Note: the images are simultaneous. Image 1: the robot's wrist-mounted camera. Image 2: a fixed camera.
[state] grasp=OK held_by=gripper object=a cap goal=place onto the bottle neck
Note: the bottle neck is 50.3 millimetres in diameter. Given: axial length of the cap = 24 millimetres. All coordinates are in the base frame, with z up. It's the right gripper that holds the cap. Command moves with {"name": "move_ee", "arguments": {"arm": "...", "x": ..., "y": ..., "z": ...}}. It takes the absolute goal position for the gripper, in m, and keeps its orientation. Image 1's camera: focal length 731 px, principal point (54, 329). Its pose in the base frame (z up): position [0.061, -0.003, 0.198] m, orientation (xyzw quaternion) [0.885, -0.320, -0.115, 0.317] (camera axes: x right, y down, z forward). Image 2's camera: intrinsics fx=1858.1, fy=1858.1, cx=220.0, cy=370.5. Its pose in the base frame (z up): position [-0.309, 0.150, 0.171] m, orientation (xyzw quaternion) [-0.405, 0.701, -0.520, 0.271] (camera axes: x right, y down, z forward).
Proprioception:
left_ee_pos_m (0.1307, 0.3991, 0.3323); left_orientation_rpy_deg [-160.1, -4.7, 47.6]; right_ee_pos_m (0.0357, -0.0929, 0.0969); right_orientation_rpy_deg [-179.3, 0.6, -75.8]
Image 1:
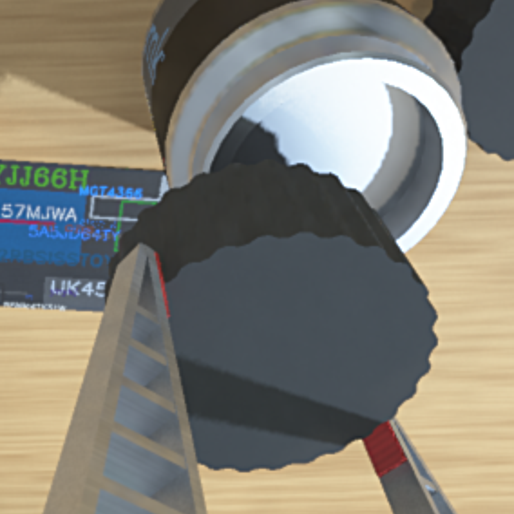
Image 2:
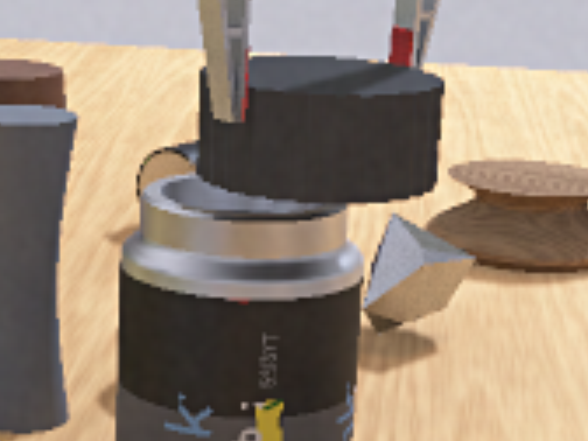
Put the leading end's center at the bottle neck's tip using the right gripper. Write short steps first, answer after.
Now at (0.0357, -0.0929, 0.0969)
Move by (0.0235, 0.0039, -0.0085)
x: 0.0357 + 0.0235 = 0.0592
y: -0.0929 + 0.0039 = -0.0890
z: 0.0969 - 0.0085 = 0.0884
Answer: {"name": "move_ee", "arguments": {"arm": "right", "x": 0.0592, "y": -0.0890, "z": 0.0884}}

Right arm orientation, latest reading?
[-179.3, 0.6, -75.8]

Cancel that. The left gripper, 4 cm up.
{"name": "move_ee", "arguments": {"arm": "left", "x": 0.1307, "y": 0.3991, "z": 0.3723}}
